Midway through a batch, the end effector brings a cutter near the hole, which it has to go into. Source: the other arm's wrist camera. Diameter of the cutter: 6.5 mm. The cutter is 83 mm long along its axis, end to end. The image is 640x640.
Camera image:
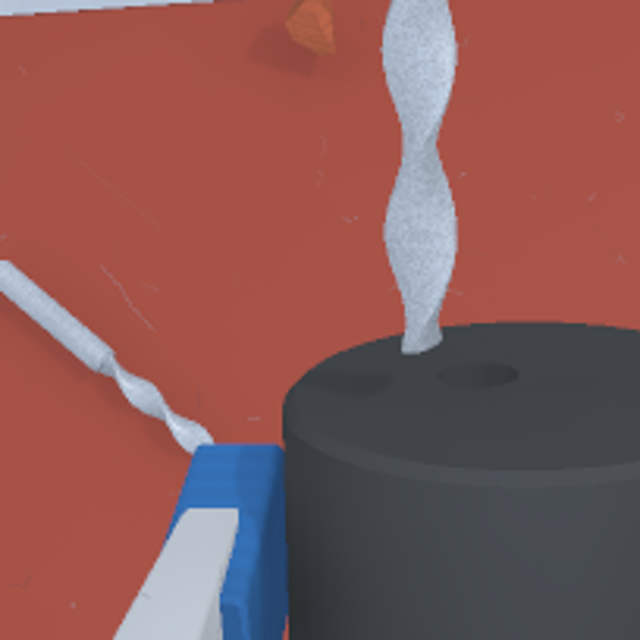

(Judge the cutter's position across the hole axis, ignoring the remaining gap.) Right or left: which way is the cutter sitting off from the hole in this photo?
left

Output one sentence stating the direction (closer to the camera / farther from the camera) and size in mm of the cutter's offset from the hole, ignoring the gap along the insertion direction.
The cutter is 4.5 mm closer to the camera.

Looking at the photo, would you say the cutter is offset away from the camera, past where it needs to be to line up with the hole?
No

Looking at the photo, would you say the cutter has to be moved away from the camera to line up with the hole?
Yes
